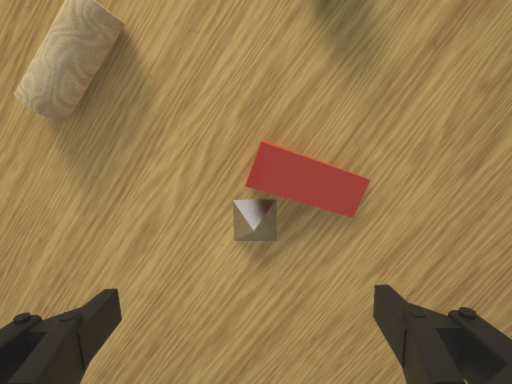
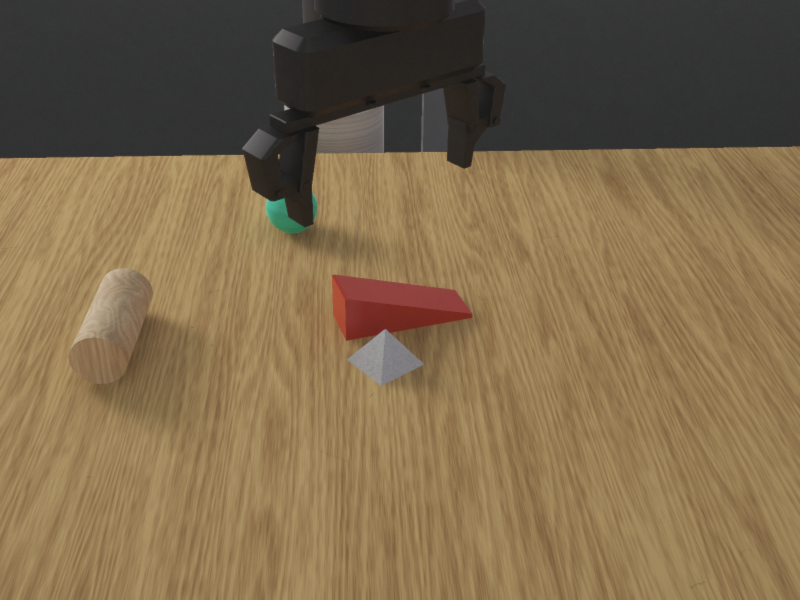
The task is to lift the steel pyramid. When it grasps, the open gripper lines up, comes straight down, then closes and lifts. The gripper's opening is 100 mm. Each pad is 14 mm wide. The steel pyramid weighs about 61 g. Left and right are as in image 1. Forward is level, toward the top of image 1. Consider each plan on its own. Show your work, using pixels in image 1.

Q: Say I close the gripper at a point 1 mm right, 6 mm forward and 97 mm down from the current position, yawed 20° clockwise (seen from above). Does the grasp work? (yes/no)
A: Open fingertips: (186, 194) and (322, 239)
Their height above the table: 13 mm
Way in: clear.
The fingers overlap it by 9 mm from their tips.
They meet a corner or a slope.
That's too steep for friction to hold.
Answer: no

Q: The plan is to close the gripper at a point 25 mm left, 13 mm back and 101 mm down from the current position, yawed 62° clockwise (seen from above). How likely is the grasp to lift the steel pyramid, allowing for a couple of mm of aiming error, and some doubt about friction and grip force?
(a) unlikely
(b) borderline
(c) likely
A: Open fingertips: (182, 181) and (254, 295)
Their height above the table: 9 mm
Way in: clear.
Between the pads: nothing. They close 8 mm to the side of it.
Answer: a
